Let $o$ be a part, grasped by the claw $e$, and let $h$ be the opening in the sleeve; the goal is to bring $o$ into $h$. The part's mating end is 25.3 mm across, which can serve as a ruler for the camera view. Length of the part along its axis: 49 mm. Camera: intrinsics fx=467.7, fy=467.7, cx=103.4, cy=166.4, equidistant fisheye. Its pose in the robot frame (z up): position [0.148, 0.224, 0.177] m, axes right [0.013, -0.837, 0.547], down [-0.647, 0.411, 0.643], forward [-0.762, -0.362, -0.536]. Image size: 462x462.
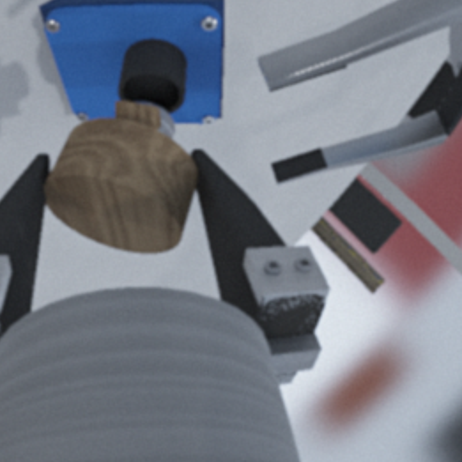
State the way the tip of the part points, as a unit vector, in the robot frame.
[0.13, -0.79, -0.60]

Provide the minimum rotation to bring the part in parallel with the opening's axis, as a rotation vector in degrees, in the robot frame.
[10, 0, 2]

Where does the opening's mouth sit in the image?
(151, 95)

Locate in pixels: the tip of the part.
(147, 121)

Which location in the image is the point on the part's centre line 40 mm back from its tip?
(117, 198)

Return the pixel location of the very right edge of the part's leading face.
(174, 128)

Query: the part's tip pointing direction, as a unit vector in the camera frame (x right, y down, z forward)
[0.33, -0.80, 0.51]

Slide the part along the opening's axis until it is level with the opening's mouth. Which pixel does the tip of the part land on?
(151, 91)

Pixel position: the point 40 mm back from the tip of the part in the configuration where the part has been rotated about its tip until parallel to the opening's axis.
(135, 203)
